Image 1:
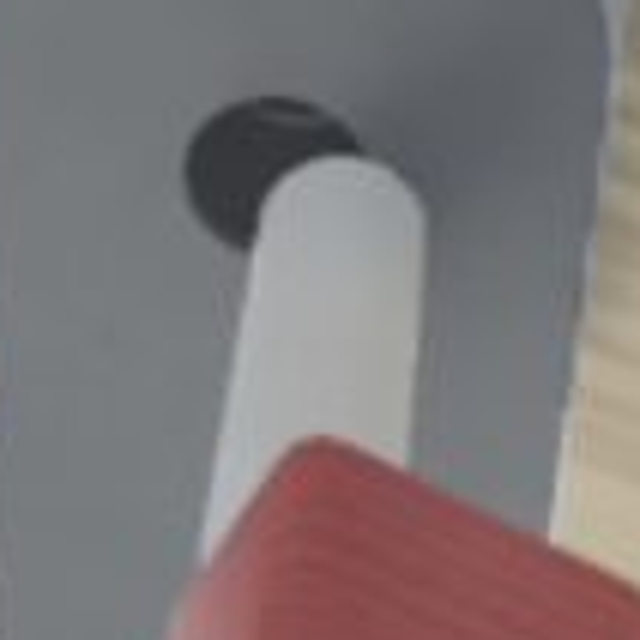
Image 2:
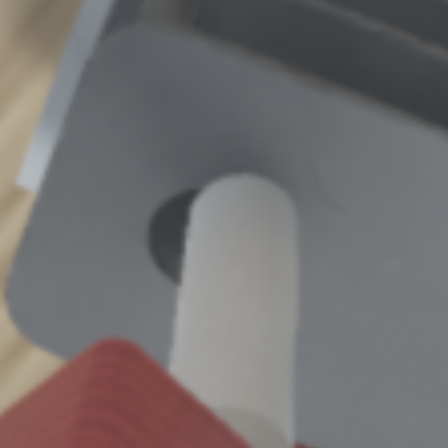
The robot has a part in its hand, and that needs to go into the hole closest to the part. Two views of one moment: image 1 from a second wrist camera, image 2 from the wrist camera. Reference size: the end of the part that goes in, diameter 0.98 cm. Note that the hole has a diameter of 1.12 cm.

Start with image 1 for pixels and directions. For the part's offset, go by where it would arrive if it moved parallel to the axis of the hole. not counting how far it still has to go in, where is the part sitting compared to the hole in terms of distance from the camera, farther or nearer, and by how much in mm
farther, 1.7 mm
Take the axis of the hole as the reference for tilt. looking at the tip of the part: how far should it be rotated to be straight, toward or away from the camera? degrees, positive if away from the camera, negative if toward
+3°
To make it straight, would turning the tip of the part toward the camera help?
No
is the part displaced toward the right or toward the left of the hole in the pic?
toward the right
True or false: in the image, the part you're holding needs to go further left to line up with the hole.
True
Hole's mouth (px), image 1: (276, 180)
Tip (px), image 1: (345, 219)
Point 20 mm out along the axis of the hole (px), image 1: (239, 380)
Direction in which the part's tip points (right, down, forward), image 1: [-0.03, -0.64, 0.77]
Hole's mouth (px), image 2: (207, 242)
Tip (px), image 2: (244, 216)
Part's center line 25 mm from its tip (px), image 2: (230, 393)
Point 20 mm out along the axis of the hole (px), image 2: (180, 375)
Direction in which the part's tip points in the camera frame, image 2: [-0.09, -0.60, 0.80]
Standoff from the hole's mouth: 0.4 mm
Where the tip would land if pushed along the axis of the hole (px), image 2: (245, 214)
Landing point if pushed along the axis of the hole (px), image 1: (345, 215)
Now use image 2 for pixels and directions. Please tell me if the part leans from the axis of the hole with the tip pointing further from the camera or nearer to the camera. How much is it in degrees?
Nearer, 1°
